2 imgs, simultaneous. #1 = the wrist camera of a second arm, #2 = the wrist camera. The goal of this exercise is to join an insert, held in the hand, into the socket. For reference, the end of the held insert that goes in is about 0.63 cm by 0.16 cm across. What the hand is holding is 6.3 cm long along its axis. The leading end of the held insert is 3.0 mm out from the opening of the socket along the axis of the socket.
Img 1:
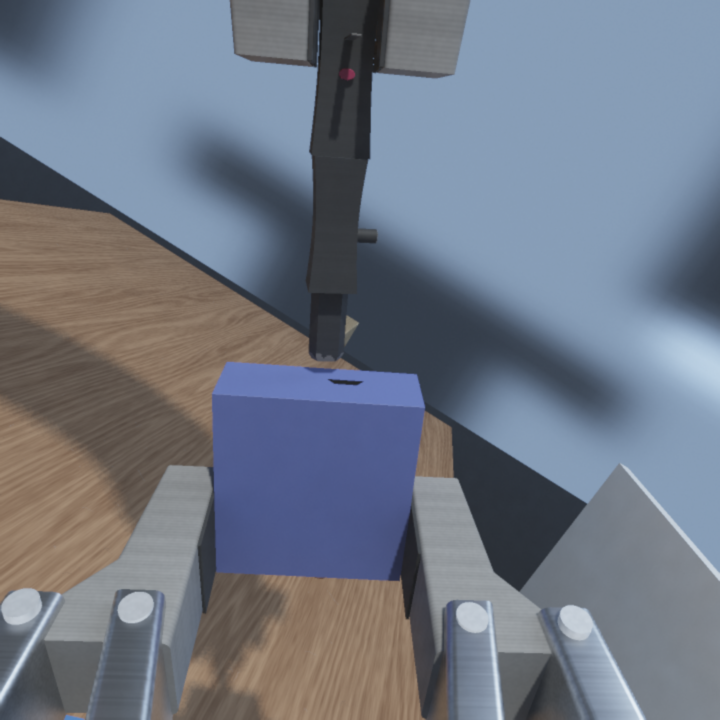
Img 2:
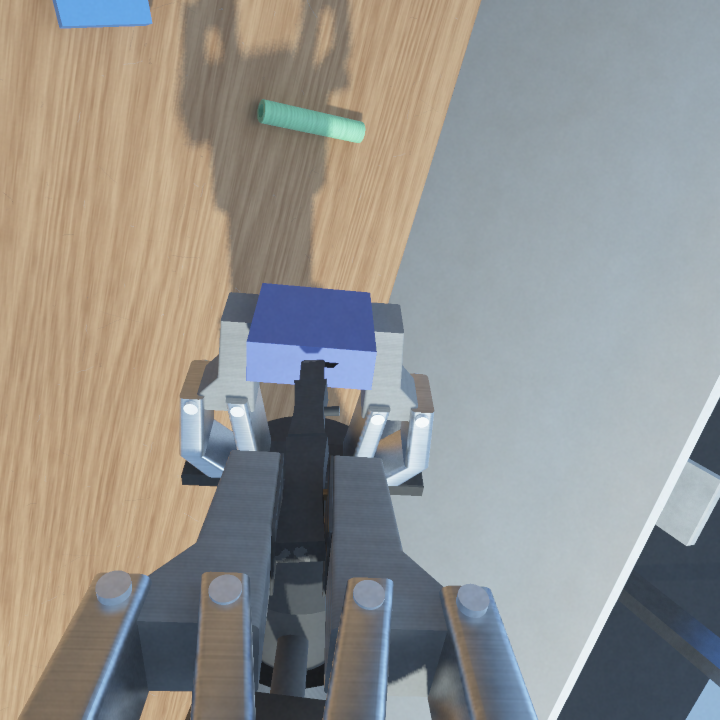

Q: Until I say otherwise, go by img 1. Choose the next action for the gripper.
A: Roll the insert 7.9 degrees clockwise, as seen from its back end. Shift the insert 3.7 mm right and 2.4 mm towards the camera. Then slide it straight in.
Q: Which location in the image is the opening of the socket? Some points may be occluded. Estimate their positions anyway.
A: [345, 382]
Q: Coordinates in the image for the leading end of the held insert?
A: [326, 359]
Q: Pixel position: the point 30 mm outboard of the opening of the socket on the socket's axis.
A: [359, 208]
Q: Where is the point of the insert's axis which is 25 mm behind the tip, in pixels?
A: [335, 217]
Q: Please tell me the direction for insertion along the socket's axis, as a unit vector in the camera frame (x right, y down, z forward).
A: [-0.08, 0.91, 0.41]
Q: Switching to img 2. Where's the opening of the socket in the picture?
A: [326, 364]
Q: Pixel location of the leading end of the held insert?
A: [313, 362]
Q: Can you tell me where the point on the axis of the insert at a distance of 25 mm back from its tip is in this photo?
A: [309, 419]
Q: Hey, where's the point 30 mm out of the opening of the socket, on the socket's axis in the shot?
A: [324, 434]
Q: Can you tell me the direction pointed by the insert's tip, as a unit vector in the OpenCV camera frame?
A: [-0.03, -0.52, 0.85]
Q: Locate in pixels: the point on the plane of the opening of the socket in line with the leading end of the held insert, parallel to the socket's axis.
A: [313, 356]
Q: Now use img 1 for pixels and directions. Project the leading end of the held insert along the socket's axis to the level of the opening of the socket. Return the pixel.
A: [325, 375]
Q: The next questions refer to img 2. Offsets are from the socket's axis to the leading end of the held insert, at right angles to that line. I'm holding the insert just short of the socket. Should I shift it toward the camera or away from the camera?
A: I should shift it away from the camera.
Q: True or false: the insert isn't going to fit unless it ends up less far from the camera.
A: False
